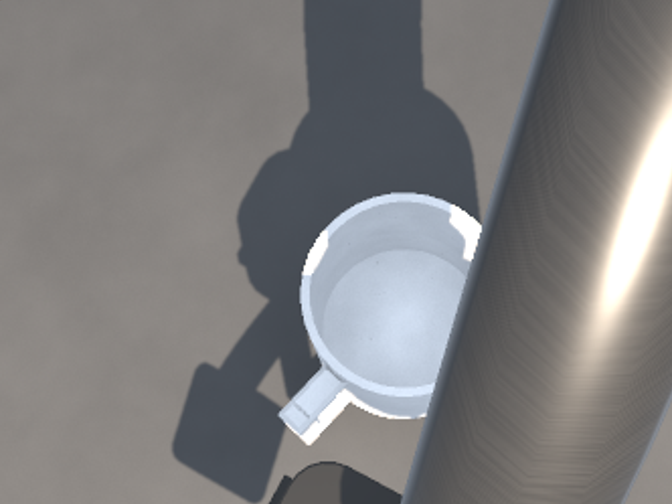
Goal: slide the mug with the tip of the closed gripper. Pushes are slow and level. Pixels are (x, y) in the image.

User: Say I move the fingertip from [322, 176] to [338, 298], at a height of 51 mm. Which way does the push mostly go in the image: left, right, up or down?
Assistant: down

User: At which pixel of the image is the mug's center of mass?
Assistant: [395, 326]

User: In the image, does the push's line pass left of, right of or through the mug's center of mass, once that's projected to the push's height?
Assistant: Left of it

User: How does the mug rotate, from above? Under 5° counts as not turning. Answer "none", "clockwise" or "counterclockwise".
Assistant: counterclockwise
